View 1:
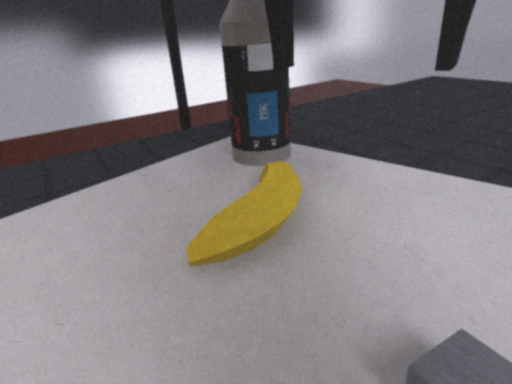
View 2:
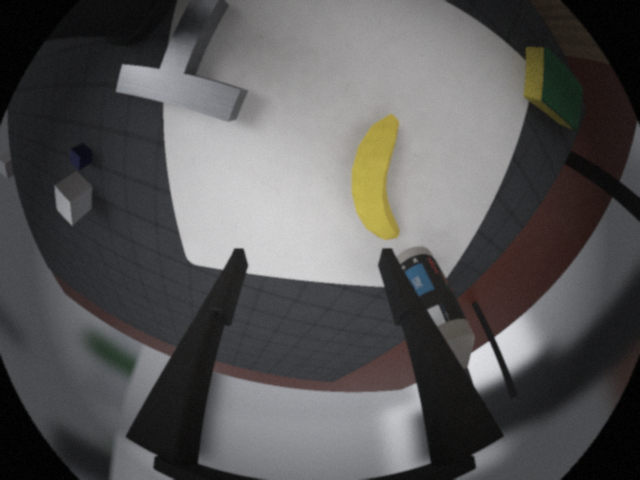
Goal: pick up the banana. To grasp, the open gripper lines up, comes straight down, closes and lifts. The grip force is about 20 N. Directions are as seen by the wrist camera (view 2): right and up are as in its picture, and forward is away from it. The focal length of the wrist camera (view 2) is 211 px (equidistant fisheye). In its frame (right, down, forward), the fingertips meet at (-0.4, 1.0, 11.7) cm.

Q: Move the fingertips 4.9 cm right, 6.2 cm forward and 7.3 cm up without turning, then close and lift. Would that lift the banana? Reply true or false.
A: true
